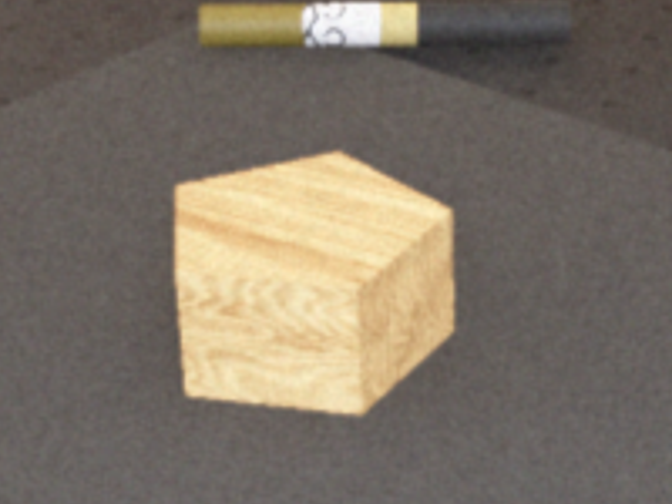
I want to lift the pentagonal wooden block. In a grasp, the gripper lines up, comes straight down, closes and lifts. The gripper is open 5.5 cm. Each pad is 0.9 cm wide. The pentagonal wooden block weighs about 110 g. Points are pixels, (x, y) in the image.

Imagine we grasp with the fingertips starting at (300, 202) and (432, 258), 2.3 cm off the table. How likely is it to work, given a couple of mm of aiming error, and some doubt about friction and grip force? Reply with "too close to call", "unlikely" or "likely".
unlikely
